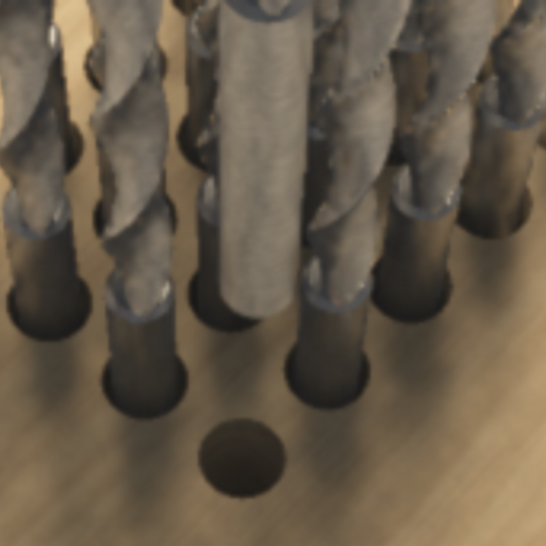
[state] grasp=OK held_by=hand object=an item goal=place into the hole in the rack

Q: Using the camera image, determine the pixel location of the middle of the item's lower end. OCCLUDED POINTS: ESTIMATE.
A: x=257, y=287
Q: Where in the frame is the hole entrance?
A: x=242, y=458
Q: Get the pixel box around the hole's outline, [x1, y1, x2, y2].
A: [198, 418, 286, 498]
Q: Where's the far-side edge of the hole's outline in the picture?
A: x=243, y=418
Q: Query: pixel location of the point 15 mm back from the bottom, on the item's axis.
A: x=262, y=137
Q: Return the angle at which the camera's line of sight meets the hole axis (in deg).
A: 27°
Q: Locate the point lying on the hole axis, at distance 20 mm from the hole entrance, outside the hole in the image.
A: x=246, y=309
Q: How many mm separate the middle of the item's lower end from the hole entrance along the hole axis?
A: 22.0 mm
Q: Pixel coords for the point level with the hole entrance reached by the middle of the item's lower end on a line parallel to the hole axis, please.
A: x=251, y=454
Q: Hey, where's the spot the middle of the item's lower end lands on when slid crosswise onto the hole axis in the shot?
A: x=247, y=291
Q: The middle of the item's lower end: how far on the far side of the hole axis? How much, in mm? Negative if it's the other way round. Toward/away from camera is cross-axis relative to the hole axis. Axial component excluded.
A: +0.4
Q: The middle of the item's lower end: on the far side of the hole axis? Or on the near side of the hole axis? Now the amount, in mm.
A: Far side, 0.4 mm
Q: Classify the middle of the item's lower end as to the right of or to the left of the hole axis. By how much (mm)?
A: Right, 0.6 mm
